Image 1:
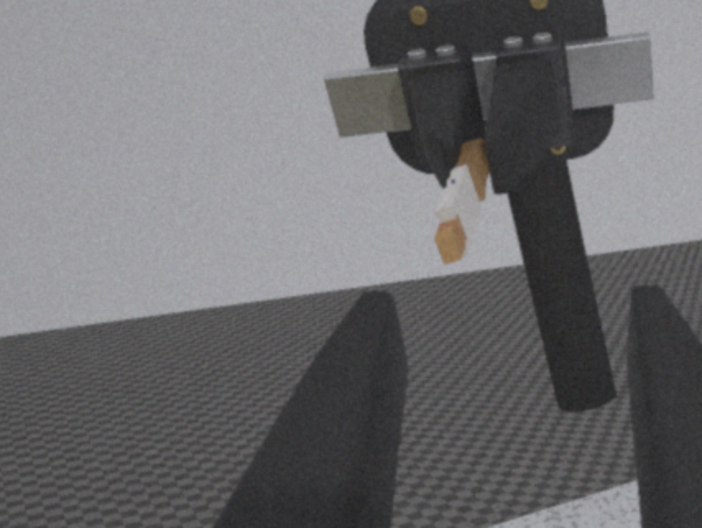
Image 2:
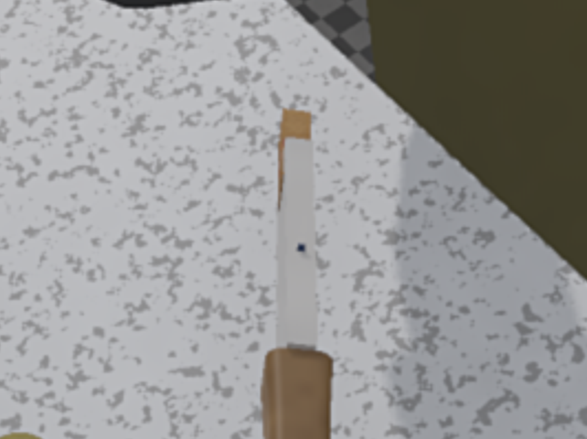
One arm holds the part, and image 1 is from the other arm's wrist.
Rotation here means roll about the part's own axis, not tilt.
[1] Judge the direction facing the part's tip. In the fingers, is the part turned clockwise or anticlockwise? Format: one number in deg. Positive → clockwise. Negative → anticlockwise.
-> -10
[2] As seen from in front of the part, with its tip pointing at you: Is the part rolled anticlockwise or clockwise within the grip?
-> Anticlockwise
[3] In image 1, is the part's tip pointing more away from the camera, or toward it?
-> Toward
